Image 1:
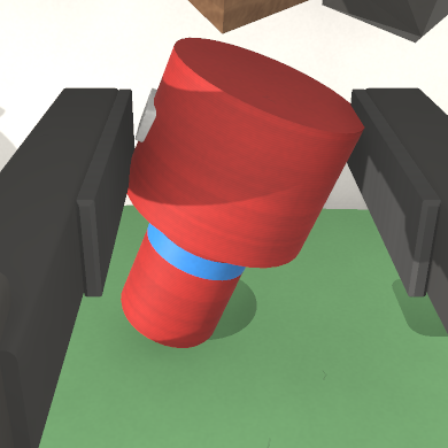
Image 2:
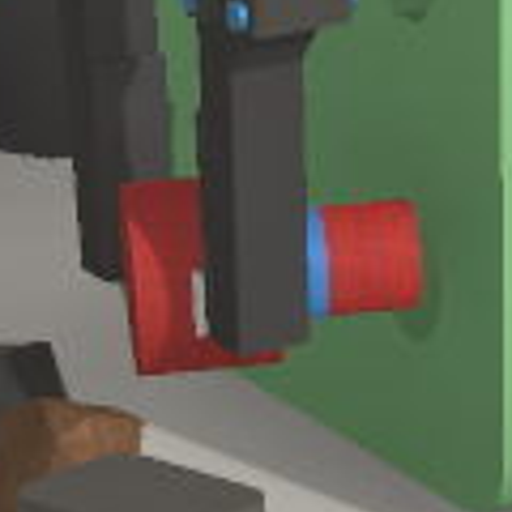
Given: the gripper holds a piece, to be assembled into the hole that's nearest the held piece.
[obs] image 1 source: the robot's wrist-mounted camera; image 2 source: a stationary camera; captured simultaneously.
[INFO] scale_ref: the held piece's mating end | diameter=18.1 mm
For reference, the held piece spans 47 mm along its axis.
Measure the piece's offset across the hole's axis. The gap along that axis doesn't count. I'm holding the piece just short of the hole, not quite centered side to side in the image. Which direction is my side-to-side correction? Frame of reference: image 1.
Rightward.

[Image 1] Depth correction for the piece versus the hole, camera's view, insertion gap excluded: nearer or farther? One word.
farther

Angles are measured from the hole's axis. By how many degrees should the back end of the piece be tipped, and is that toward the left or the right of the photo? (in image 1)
20°, toward the left.

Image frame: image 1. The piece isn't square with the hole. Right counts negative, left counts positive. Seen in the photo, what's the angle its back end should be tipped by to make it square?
20°

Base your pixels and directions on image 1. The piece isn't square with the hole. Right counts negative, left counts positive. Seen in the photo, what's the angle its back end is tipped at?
-20°

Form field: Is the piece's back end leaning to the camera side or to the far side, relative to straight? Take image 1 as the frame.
The back end leans 2° to the far side.
